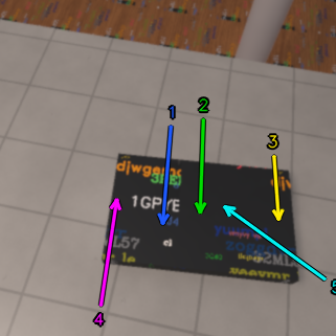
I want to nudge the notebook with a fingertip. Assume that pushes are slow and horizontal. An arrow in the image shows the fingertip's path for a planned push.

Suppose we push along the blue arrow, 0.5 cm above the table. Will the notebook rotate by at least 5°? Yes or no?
Yes
